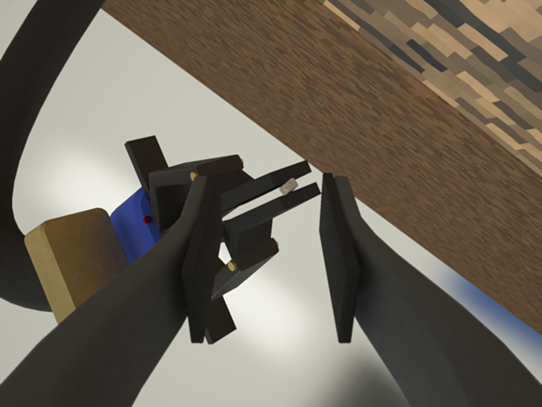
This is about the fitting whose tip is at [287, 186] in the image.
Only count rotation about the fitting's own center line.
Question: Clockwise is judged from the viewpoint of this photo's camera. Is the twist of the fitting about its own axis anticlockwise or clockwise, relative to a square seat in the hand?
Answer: Anticlockwise
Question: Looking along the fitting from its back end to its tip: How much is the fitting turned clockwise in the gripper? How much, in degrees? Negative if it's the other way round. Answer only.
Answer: +17
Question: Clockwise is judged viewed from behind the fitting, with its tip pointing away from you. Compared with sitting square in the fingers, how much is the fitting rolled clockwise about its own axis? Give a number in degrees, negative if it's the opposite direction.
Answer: +17
